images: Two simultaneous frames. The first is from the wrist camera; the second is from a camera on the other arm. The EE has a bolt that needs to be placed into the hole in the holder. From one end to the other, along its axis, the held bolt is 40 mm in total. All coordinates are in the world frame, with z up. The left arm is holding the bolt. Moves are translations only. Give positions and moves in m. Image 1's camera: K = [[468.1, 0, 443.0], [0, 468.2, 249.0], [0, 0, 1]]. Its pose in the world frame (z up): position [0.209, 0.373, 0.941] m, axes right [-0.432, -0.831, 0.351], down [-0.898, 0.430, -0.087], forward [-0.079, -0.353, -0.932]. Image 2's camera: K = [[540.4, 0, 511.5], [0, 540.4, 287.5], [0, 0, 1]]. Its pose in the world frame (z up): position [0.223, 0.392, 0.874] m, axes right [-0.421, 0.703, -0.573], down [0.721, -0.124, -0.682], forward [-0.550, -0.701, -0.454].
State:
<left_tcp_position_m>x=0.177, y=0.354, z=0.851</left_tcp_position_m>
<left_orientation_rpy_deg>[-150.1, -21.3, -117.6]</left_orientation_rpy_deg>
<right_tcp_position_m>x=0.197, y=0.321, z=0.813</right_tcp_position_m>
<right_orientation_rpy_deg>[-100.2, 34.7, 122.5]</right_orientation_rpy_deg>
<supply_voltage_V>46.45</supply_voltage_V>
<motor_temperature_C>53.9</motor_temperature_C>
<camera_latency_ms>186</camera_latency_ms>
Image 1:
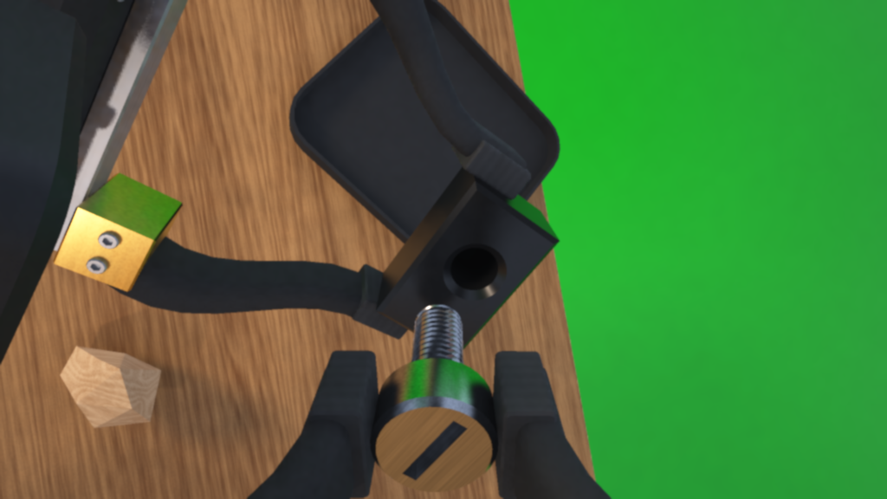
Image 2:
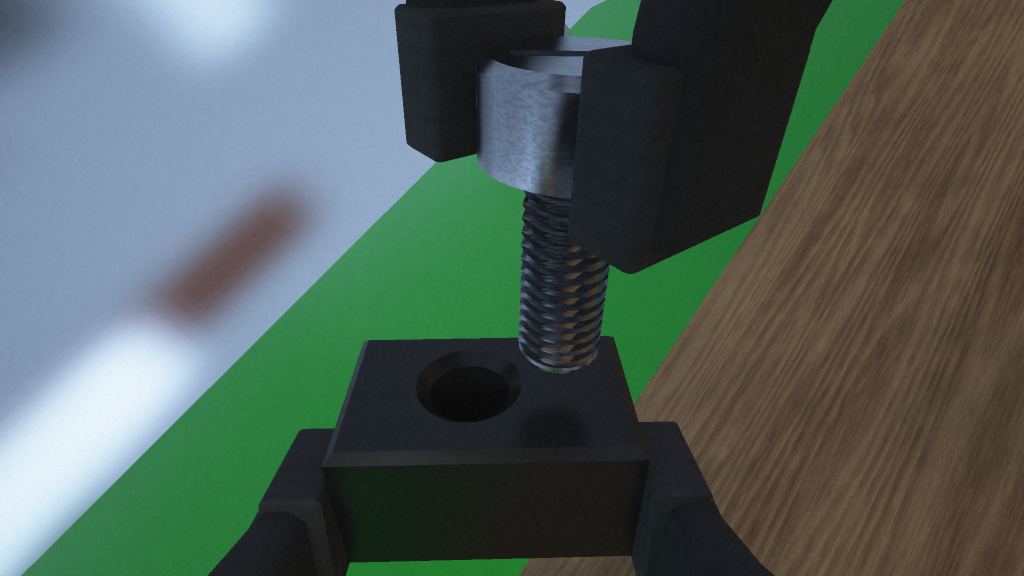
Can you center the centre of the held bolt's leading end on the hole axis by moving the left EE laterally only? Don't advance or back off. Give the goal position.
x=0.181, y=0.343, z=0.859
